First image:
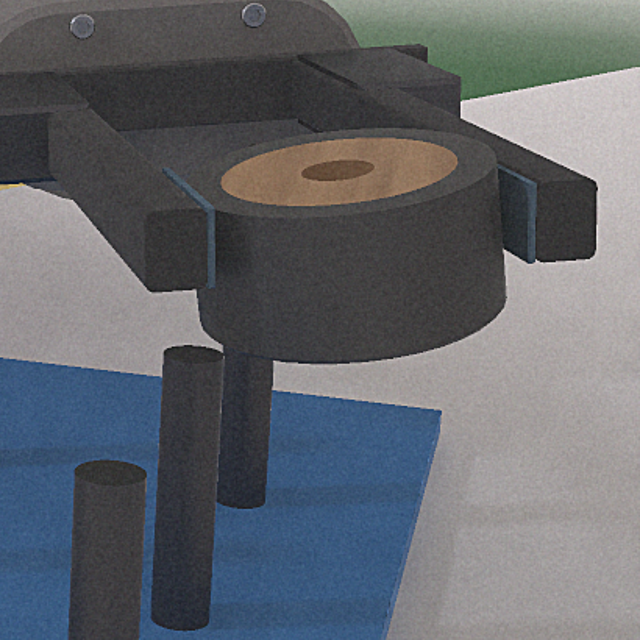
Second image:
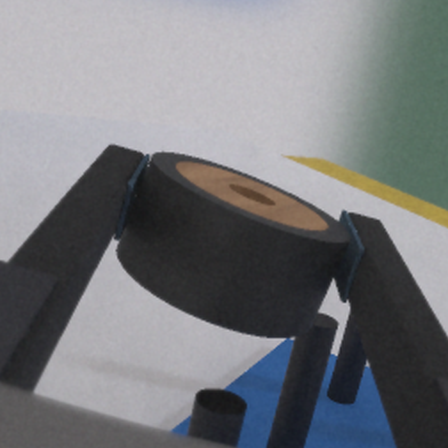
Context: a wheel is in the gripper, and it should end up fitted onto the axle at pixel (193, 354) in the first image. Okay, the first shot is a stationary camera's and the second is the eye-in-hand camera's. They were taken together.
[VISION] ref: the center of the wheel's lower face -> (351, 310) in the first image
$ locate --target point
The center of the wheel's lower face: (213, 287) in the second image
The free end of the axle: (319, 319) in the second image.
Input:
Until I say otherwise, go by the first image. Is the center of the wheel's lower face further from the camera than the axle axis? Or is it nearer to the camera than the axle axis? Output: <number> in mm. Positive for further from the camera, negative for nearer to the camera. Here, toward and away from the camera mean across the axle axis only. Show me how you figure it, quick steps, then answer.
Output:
The first image: lower end at (351, 310), axle at (193, 354)
The second image: lower end at (213, 287), axle at (319, 319)
Let g be the gap along the axis, d the offset away from the first image's camera, and s the offset to the right in the first image
s ≈ 21.7 mm
In the first image it looks 7.7 mm out along the axis: 0.96 g + 0.29 d - 0.01 s = 7.7
In the second image it looks 0.8 mm out along the axis: 0.94 g - 0.35 d + 0.03 s = 0.8
Solving: g = 4.6 mm, d = 12.0 mm
Answer: +12.0
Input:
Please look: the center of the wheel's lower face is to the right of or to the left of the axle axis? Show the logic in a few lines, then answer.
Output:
Lower end at (351, 310), axle at (193, 354)
Gap along the axis ≈ 4.6 mm
Pushed straight on, it lands at (348, 340)
Its miss has a component of 153.8 px to the right
Scale that way ≈ 7.1 px/mm
Offset = 153.8 / 7.1 = 21.7 mm
Answer: Right
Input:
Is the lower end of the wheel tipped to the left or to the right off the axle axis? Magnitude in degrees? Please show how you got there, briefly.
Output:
Lower end at (351, 310)
20 mm back along its center line: (338, 178)
If it were straight, that would be at (360, 175)
The difference has a component of 22.5 px to the left
At about 7.2 px/mm, that's 22.5 / 7.2 = 3.1 mm
Its upper end leans asin(3.1 / 20) = 9° that way, so its lower end points to the right
Answer: Right, 9°
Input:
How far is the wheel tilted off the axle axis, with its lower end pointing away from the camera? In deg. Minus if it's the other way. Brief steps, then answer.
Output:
If it were straight, the wheel would be seen about 74° from end-on
It's seen about 70° from end-on
Its upper end leans 74 - 70 = 4° nearer to the camera, so its lower end points further from the camera
Answer: +4
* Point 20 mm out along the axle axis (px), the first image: (201, 216)
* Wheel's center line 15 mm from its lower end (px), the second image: (240, 222)
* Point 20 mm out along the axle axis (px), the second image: (341, 233)
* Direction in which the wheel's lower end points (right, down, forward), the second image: [-0.38, 0.91, 0.15]
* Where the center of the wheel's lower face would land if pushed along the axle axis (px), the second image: (209, 307)
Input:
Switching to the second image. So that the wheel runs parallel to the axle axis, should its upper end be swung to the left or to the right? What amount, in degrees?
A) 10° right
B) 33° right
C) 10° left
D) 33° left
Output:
C
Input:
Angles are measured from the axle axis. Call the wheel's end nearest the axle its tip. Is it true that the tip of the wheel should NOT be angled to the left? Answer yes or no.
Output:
yes
